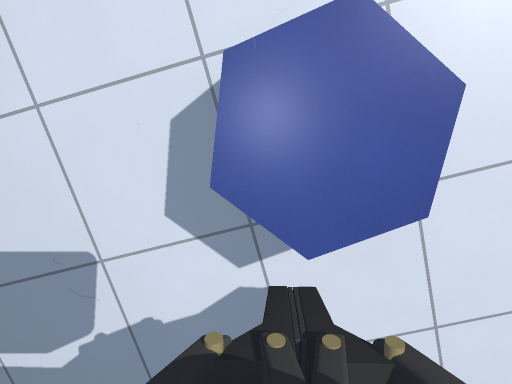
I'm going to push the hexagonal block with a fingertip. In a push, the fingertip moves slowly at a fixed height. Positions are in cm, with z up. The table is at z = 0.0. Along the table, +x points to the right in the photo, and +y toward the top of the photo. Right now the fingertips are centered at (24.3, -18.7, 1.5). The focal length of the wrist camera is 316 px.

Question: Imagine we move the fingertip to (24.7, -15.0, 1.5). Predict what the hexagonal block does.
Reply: It slides along with almost no turn.
